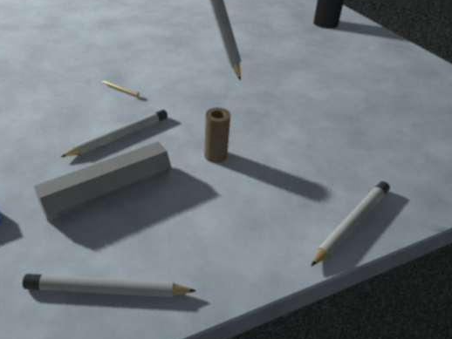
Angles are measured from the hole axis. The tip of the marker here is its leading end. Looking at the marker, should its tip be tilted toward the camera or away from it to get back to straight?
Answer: away
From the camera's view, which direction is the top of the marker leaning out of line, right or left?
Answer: Left
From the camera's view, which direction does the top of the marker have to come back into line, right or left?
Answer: Right
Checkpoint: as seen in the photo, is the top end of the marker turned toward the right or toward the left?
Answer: left
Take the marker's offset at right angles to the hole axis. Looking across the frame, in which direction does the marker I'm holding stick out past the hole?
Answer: To the right.
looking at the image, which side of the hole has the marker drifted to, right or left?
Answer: right
